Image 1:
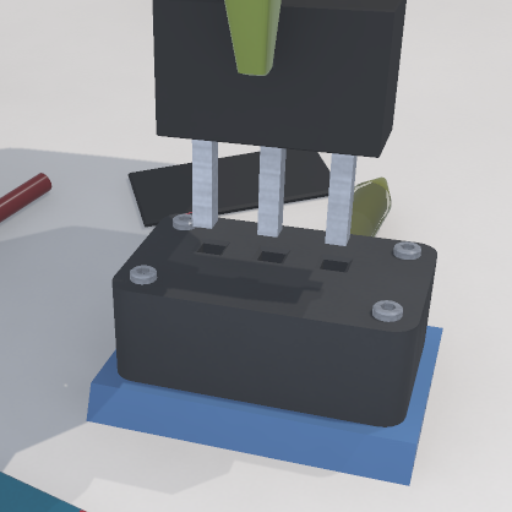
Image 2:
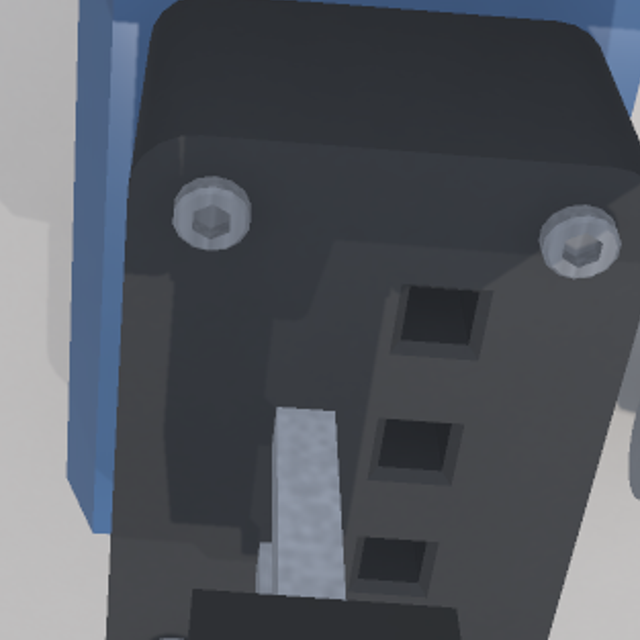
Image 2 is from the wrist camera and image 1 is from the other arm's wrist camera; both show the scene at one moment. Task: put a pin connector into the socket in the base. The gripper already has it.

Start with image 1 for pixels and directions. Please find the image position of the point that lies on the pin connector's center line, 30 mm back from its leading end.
(276, 60)

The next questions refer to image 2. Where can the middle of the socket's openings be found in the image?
(415, 452)

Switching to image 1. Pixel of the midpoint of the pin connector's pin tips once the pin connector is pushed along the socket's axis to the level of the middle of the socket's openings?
(268, 278)

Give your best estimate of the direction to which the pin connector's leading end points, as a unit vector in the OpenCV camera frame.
[0.03, 0.83, 0.55]

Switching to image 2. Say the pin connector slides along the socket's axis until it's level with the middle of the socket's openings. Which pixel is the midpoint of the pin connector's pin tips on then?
(283, 461)

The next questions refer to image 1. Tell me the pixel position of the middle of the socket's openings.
(271, 254)

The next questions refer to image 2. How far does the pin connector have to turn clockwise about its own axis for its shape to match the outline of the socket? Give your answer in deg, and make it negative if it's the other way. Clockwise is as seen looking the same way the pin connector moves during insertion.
0

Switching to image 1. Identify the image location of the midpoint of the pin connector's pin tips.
(269, 231)

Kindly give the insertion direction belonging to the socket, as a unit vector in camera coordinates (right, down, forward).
[0.03, 0.83, 0.55]

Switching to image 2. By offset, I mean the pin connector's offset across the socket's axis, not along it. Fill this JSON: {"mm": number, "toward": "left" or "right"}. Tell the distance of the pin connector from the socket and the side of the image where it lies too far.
{"mm": 9.5, "toward": "left"}

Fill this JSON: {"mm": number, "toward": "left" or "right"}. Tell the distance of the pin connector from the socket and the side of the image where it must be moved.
{"mm": 9.5, "toward": "right"}

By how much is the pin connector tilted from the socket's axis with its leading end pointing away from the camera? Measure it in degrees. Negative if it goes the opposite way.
0

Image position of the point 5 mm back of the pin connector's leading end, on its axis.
(285, 625)

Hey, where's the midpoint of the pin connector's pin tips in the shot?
(284, 563)

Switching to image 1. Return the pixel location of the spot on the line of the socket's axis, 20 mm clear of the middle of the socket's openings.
(275, 154)
